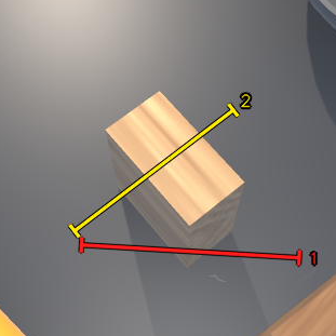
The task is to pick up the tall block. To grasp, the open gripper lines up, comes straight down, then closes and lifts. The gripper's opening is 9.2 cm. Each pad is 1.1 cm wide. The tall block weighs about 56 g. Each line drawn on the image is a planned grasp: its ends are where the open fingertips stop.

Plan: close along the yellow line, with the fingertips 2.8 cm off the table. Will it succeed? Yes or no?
Yes
